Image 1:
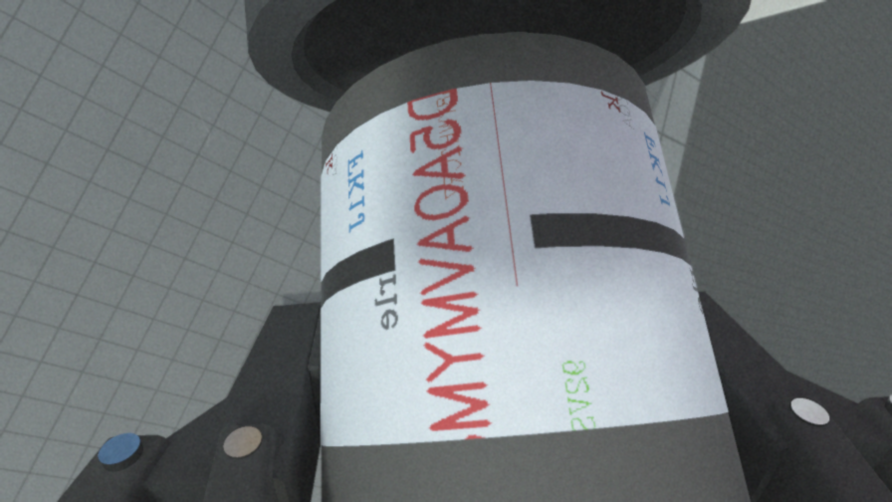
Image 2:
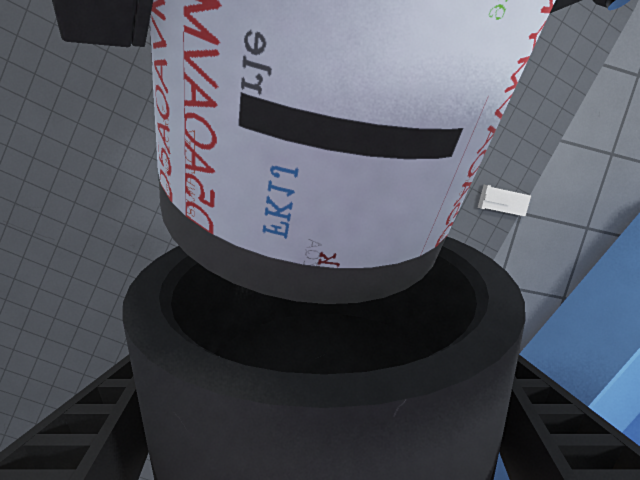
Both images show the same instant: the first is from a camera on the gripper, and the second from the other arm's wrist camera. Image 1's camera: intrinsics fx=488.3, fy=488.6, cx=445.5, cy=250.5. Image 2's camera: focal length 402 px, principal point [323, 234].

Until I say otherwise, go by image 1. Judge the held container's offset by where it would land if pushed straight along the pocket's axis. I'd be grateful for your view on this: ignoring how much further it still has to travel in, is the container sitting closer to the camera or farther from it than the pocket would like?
farther

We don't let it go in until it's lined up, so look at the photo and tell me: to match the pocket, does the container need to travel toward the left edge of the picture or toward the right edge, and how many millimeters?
Toward the right edge, 2.4 mm

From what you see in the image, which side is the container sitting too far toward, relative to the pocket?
The left

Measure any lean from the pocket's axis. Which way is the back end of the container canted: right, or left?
It's canted right.

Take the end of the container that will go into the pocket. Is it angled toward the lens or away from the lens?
Away from the lens

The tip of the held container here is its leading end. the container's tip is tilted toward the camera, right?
no
